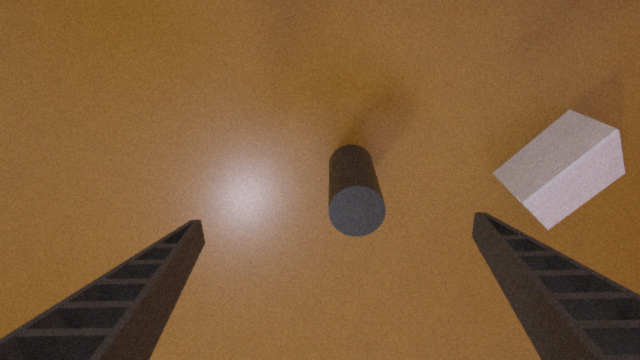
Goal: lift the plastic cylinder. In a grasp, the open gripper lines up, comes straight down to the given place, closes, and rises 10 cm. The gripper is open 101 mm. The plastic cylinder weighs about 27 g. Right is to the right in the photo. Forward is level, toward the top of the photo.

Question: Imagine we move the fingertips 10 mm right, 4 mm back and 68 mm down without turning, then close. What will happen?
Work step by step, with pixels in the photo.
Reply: Open fingertips: (259, 174) and (447, 168)
Their height above the table: 18 mm
Way in: clear.
The fingers overlap it by 40 mm from their tips.
Width at the pads: 25 mm
Once gripped, the pads press on it head-on.
Weight: about 27 g
Center of mass: (353, 185), 4 mm horizontally from the middle of where it's gripped
The pads can hold that.
Answer: It's held firmly, and lifts cleanly.

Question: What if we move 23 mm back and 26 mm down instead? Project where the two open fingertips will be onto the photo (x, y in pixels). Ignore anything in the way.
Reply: (225, 246) and (446, 241)

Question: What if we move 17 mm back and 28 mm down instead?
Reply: (225, 232) and (446, 226)
